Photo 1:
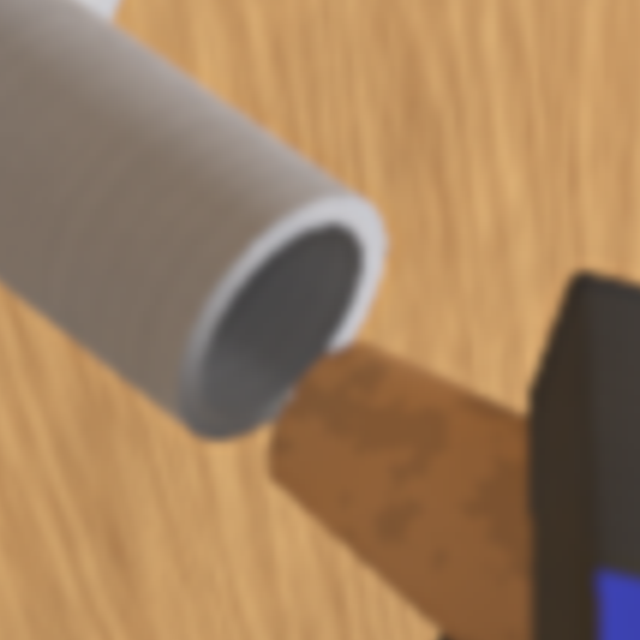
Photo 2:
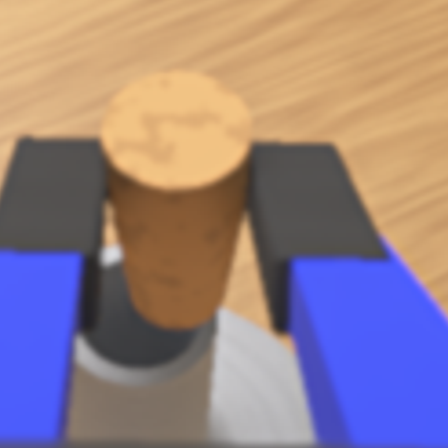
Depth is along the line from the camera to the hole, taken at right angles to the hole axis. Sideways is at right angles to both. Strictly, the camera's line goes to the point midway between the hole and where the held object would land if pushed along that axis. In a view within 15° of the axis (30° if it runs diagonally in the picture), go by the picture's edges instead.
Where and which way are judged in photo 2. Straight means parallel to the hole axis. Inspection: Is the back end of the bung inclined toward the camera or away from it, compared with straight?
The back end is inclined 2° away from the camera.
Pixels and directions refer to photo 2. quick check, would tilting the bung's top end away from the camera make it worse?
yes
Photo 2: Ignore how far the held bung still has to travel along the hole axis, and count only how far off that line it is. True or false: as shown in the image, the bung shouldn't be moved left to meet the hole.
False
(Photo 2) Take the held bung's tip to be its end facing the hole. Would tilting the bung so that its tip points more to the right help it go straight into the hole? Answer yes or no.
no
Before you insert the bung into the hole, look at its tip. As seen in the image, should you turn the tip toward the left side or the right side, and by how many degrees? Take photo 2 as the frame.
The left side, 2 degrees
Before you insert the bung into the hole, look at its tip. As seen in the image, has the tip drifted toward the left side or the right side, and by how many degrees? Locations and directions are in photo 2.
The right side, 2 degrees
